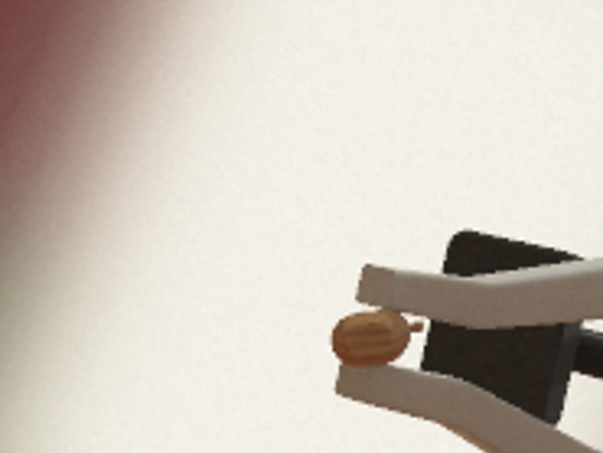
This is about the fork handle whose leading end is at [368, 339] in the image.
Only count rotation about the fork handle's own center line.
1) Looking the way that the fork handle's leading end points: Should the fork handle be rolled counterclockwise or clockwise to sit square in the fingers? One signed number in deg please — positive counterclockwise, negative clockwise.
18

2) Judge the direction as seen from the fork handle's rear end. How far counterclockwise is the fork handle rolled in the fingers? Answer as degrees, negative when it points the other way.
-18

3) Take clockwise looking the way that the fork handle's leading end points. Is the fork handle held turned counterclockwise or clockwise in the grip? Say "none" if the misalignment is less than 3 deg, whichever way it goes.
Clockwise

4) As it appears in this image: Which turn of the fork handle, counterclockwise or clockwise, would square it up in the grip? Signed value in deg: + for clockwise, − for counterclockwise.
18
